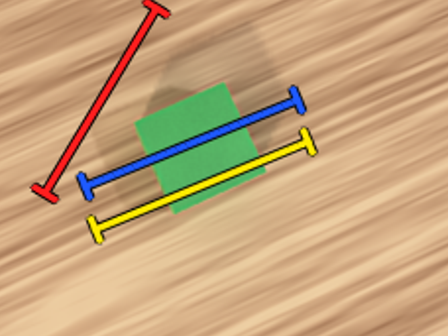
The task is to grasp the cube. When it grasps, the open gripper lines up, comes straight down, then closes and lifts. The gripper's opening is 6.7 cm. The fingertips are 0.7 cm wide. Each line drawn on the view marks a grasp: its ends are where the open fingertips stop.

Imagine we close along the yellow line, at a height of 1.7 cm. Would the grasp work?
Yes.
